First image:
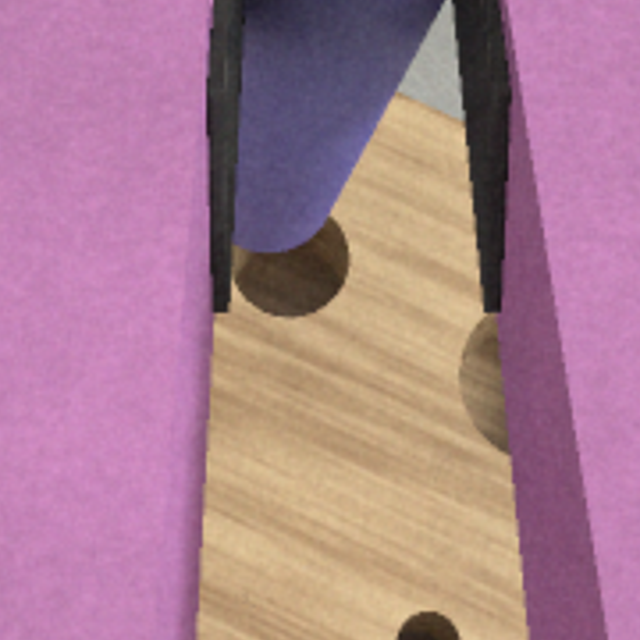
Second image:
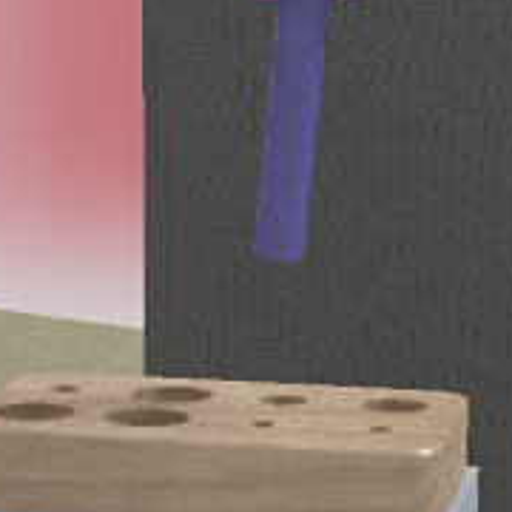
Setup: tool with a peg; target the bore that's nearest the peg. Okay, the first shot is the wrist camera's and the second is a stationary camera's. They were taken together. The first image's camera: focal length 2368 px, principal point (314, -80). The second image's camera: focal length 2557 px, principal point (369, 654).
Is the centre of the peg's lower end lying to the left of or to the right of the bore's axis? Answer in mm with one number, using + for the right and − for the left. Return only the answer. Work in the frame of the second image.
-1.5
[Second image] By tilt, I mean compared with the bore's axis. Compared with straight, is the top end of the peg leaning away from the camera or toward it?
Toward
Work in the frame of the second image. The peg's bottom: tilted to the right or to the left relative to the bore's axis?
left
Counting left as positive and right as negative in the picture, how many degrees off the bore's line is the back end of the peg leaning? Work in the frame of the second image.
-5°
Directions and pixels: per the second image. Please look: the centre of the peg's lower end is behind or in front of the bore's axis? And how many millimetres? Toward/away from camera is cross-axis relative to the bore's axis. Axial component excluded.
in front, 3.4 mm
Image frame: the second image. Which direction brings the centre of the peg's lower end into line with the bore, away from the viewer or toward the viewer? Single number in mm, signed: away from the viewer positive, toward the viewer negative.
3.4
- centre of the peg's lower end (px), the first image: (267, 184)
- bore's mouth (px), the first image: (289, 258)
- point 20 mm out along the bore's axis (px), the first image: (292, 203)
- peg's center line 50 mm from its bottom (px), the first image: (319, 43)
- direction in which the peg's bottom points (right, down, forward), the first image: [-0.09, 0.29, 0.95]
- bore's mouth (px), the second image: (283, 400)
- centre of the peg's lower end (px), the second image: (278, 254)
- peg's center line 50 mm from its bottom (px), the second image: (299, 44)
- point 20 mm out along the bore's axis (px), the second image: (284, 319)
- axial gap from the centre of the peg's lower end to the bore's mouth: 36.1 mm
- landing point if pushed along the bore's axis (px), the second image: (276, 402)
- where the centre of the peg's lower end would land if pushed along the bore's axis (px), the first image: (265, 286)
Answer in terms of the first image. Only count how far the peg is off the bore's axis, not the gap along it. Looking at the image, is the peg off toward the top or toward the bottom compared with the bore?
It's off toward the bottom of the image.
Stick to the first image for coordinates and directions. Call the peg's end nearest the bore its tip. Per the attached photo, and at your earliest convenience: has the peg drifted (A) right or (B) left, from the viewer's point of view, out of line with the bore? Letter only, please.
B
